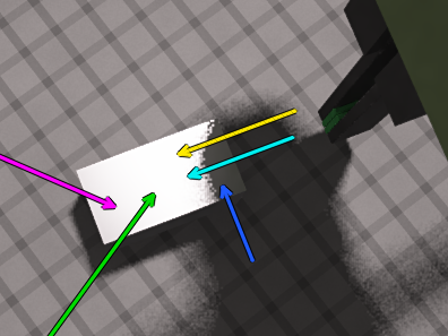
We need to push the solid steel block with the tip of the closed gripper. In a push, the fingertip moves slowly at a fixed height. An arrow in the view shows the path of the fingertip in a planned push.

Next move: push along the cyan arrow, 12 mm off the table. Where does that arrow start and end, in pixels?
From (292, 137) to (189, 176)

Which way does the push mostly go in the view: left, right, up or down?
left

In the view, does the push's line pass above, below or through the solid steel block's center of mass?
Through it

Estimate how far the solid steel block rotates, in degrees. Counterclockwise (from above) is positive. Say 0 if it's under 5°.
0
